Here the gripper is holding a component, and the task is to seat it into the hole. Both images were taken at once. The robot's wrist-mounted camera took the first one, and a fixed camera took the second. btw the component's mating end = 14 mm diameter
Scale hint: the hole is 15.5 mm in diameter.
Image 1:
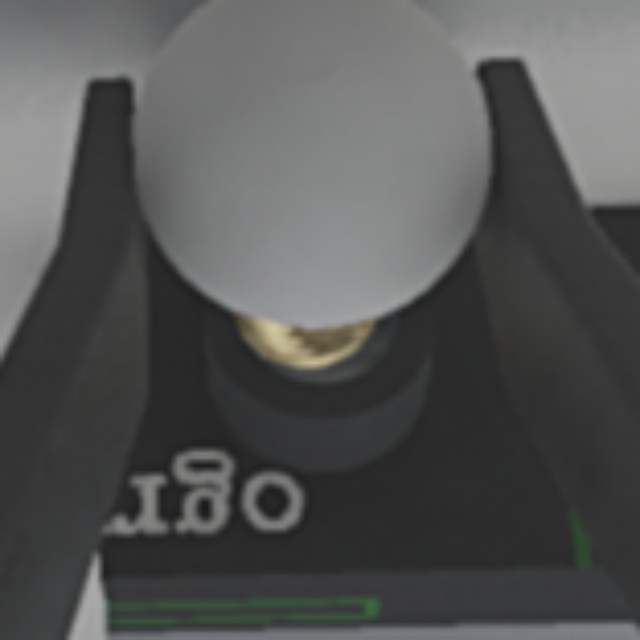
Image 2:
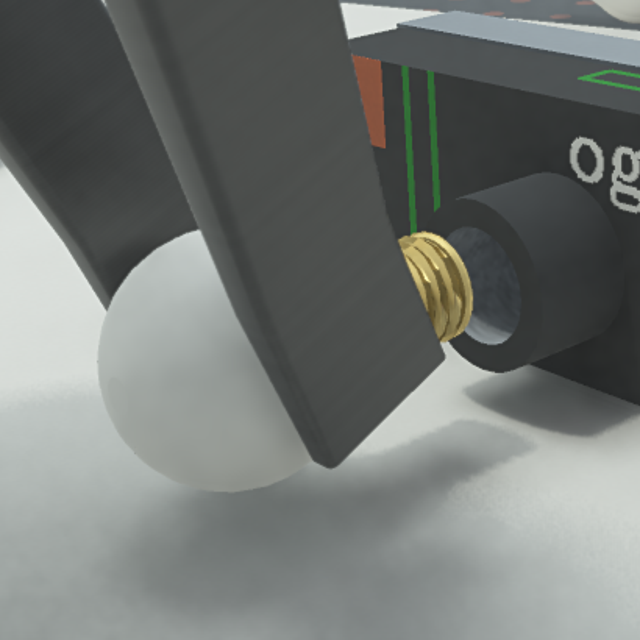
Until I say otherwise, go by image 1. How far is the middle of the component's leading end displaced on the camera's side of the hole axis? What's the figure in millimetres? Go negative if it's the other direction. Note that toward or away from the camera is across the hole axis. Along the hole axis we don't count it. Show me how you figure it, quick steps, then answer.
Image 1: leading end at (304, 302), hole at (318, 309)
Image 2: leading end at (438, 284), hole at (478, 285)
Let g be the gap along the axis, d the offset away from image 1's camera, and s the offset to the right in image 1
s ≈ -1.4 mm
In image 1 it looks 0.6 mm out along the axis: 0.4 g + 0.92 d + 0.01 s = 0.6
In image 2 it looks 4.7 mm out along the axis: 0.78 g + 0.33 d + 0.53 s = 4.7
Solving: g = 8.2 mm, d = -2.9 mm
Answer: 2.9

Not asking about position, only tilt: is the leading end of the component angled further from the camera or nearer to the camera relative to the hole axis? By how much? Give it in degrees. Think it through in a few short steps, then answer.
If it were straight, the component would be seen about 24° from end-on
It's seen about 24° from end-on
Its back end leans 24 - 24 = 0°
Answer: 0°
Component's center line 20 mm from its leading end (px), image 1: (307, 209)
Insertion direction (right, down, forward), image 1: [0.12, 0.52, 0.85]
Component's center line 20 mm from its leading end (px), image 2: (310, 329)
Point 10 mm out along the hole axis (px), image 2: (420, 306)
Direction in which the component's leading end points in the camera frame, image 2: [0.76, -0.17, 0.63]
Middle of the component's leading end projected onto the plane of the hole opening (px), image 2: (487, 267)
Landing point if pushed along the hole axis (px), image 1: (303, 337)
